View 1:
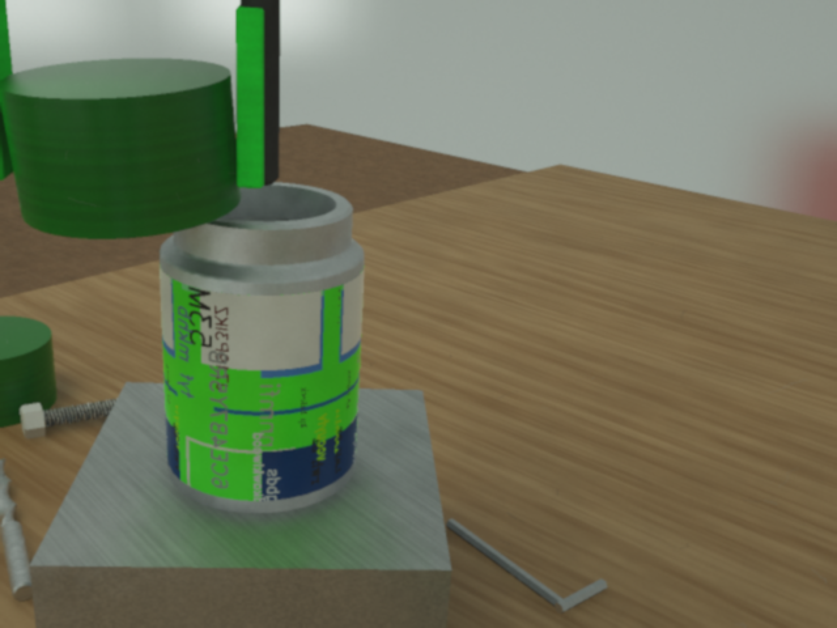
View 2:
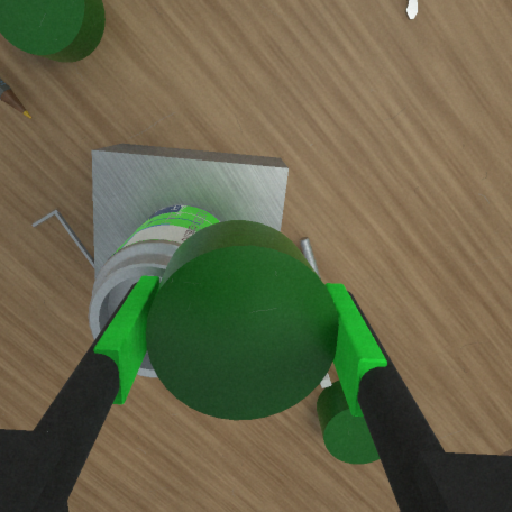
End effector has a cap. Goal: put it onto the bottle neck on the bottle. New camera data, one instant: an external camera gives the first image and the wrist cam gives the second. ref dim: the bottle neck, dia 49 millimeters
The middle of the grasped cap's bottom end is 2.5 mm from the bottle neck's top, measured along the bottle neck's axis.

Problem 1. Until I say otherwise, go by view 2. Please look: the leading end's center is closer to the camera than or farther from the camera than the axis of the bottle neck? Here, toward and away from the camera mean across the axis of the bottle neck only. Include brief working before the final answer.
View 2: leading end at (237, 293), bottle neck at (151, 324)
View 1: leading end at (134, 203), bottle neck at (263, 201)
Let g be the gap along the axis, d the offset away from view 2's camera, and s the offset to the right in view 2
s ≈ 27.2 mm
In view 2 it looks -21.4 mm out along the axis: 0.54 g + 0.83 d - 0.14 s = -21.4
In view 1 it looks -1.3 mm out along the axis: 0.97 g + 0.24 d + 0.07 s = -1.3
Solving: g = 2.3 mm, d = -22.7 mm
Answer: Closer

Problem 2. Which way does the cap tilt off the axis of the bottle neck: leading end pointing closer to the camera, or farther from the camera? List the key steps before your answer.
If it were straight, the cap would be seen about 26° from end-on
It's seen about 23° from end-on
Its back end leans 26 - 23 = 3° closer to the camera, so its leading end points farther from the camera
Answer: Farther

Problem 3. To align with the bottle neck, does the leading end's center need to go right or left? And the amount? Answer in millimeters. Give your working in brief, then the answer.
Leading end at (237, 293), bottle neck at (151, 324)
Gap along the axis ≈ 2.5 mm
Pushed straight on, it lands at (237, 290)
Its miss has a component of 73.7 px right
Scale that way ≈ 2.71 px/mm
Offset = 73.7 / 2.71 = 27.2 mm
Answer: 27.2 mm left

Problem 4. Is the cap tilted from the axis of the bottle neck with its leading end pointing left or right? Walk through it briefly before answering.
Leading end at (237, 293)
30 mm back along its center line: (242, 335)
If it were straight, that would be at (235, 339)
The difference has a component of 5.9 px right
At about 3.53 px/mm, that's 5.9 / 3.53 = 1.7 mm
Its back end leans asin(1.7 / 30) = 3° that way, so its leading end points left
Answer: Left
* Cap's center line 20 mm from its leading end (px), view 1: (124, 125)
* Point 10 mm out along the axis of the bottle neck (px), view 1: (263, 165)
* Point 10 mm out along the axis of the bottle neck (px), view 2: (145, 339)
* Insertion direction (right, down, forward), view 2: [0.04, -0.31, 0.95]
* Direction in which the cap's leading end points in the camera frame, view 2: [-0.03, -0.26, 0.97]
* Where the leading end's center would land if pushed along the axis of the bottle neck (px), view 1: (135, 213)
